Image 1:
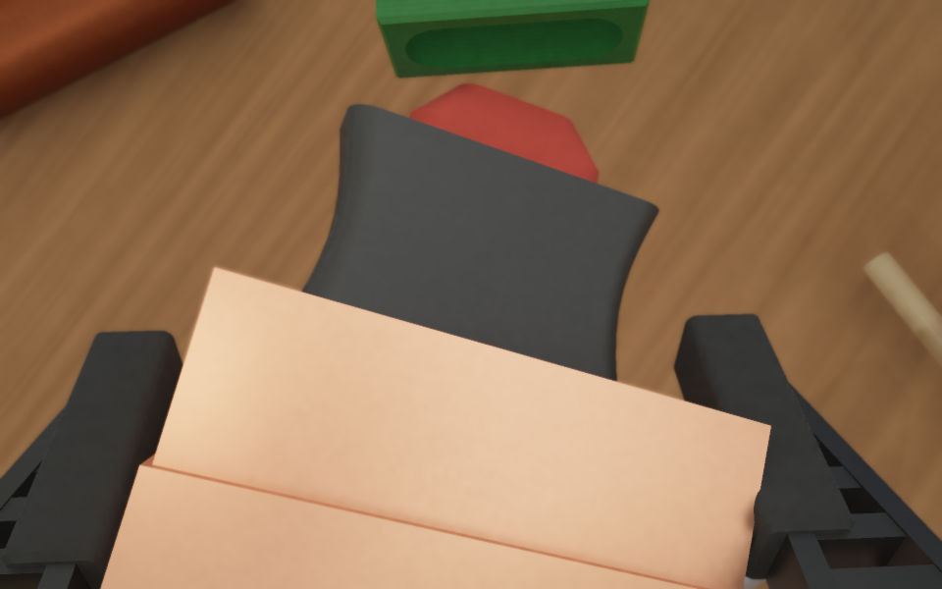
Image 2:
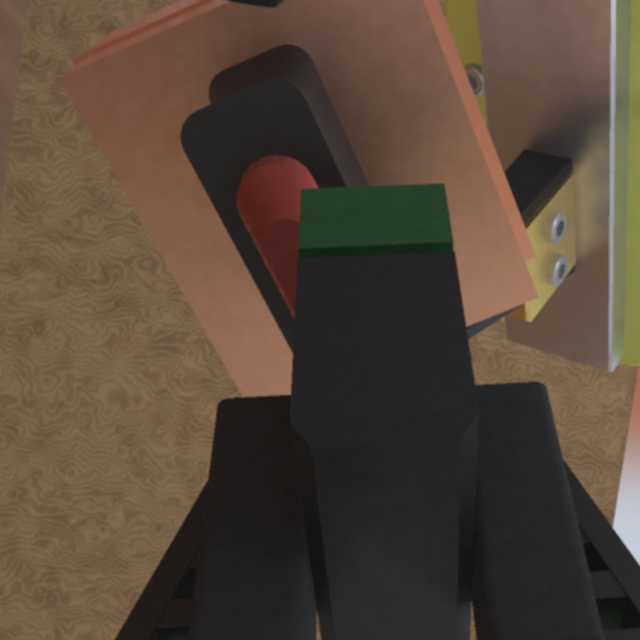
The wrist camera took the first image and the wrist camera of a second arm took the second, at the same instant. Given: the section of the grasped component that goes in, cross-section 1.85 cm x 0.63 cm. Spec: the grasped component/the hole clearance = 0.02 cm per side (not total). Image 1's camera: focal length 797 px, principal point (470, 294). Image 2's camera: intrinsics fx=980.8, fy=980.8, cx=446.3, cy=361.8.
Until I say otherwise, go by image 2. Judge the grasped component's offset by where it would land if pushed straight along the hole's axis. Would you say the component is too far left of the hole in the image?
Yes
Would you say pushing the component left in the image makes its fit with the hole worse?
Yes
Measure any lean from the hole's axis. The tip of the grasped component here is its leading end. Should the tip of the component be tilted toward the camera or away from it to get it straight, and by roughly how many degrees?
Away from the camera, 16°
